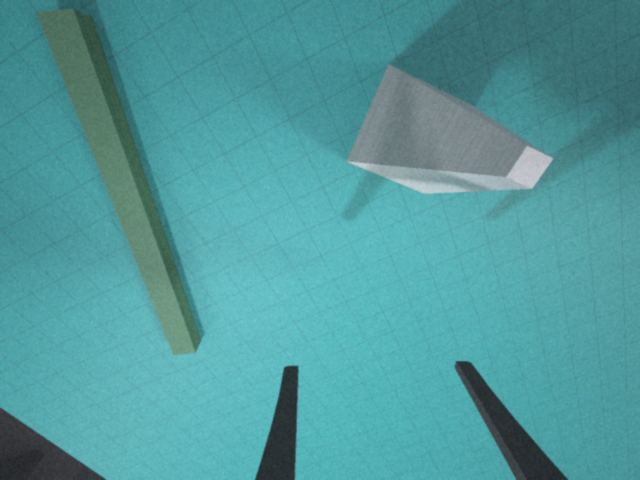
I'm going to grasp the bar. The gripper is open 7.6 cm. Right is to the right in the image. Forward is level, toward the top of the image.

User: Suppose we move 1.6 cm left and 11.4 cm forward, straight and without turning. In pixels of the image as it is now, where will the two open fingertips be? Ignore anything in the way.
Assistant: (234, 105) and (474, 106)

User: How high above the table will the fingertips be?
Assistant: 7.4 cm

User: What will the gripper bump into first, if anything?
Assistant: The pyramid
